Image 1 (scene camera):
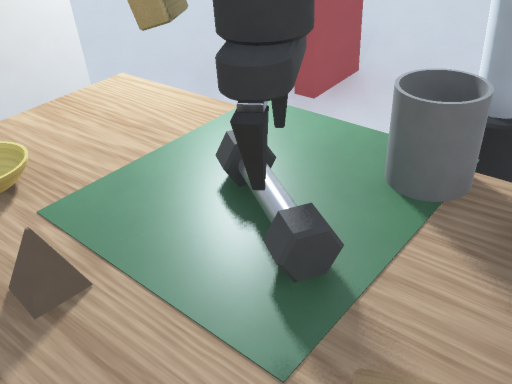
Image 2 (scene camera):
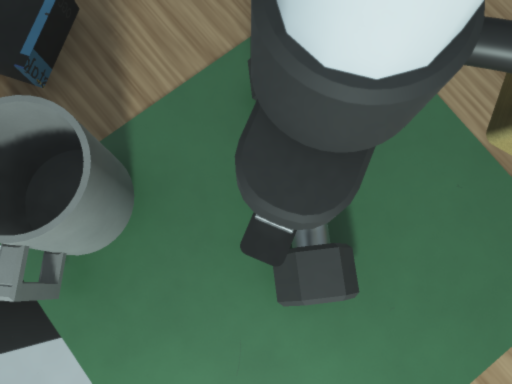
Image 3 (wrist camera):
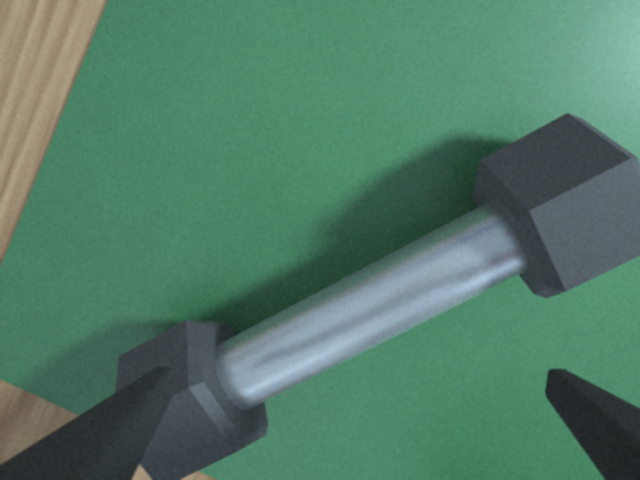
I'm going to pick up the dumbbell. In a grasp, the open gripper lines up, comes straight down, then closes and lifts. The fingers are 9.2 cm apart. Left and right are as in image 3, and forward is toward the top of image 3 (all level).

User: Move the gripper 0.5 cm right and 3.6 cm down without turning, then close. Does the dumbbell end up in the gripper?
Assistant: No

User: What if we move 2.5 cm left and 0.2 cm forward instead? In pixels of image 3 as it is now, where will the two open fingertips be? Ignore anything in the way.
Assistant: (71, 373) and (444, 375)
